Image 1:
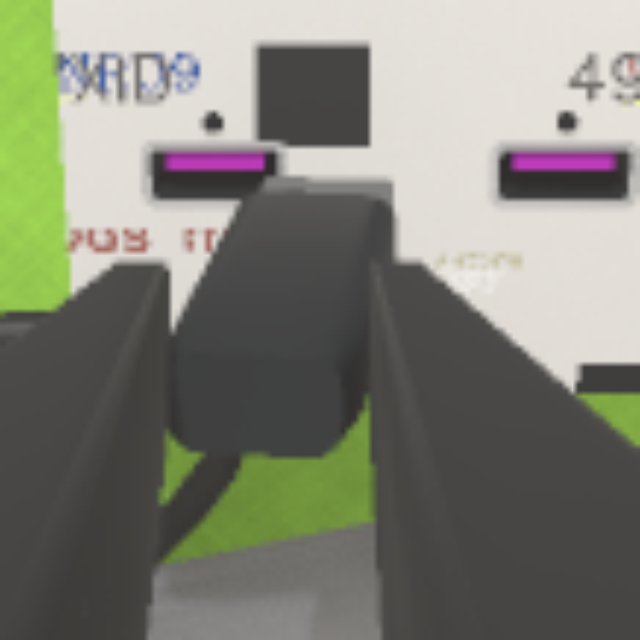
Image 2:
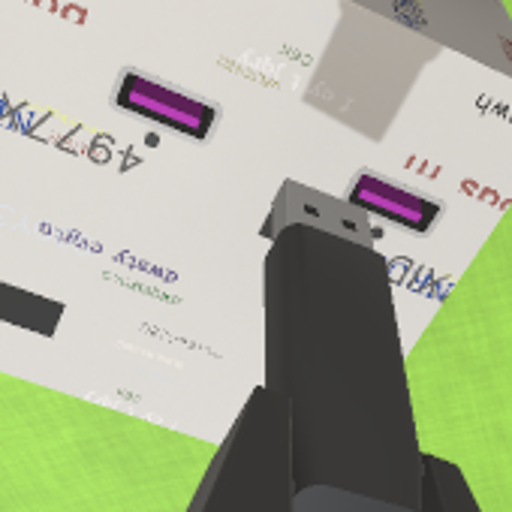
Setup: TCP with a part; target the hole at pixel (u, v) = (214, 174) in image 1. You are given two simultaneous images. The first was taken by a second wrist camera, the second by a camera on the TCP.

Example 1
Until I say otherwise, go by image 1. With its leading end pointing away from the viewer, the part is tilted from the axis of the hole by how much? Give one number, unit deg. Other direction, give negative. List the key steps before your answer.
If it were straight, the part would be seen about 18° from end-on
It's seen about 17° from end-on
Its rear end leans 18 - 17 = 1° toward the viewer, so its leading end points away from the viewer
Answer: 1
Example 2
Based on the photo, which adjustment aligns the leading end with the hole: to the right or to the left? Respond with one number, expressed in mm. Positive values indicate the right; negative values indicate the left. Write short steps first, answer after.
Leading end at (329, 200), hole at (214, 174)
Gap along the axis ≈ 8.8 mm
Pushed straight in, it lands at (332, 172)
Its miss has a component of 115.1 px to the right
Scale that way ≈ 10.22 px/mm
Offset = 115.1 / 10.22 = 11.3 mm
Answer: -11.3
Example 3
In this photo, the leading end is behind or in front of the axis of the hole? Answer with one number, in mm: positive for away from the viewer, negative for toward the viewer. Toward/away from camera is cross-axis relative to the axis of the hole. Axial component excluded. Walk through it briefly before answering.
Image 1: leading end at (329, 200), hole at (214, 174)
Image 2: leading end at (319, 205), hole at (394, 203)
Let g be the gap along the axis, d the offset away from image 1's camera, and s the offset to the right in image 1
s ≈ 11.3 mm
In image 1 it looks -0.7 mm out along the axis: 0.31 g + 0.95 d - 0.09 s = -0.7
In image 2 it looks -1.1 mm out along the axis: 0.51 g - 0.59 d - 0.62 s = -1.1
Solving: g = 8.7 mm, d = -2.5 mm
Answer: -2.5
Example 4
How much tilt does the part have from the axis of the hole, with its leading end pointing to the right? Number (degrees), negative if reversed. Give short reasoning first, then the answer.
Leading end at (329, 200)
50 mm back along its center line: (254, 404)
If it were straight, that would be at (307, 428)
The difference has a component of 56.2 px to the left
At about 14.54 px/mm, that's 56.2 / 14.54 = 3.9 mm
Its rear end leans asin(3.9 / 50) = 4° that way, so its leading end points to the right
Answer: 4
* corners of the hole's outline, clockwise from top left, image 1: (150, 149), (278, 149), (279, 199), (152, 198)
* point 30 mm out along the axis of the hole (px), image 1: (183, 282)
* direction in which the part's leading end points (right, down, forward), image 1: [0.12, -0.36, 0.93]
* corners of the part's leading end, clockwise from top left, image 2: (285, 176), (368, 208), (352, 234), (270, 203)
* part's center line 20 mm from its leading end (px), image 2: (329, 304)
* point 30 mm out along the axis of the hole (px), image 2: (411, 335)
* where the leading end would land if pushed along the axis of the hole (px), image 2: (319, 173)
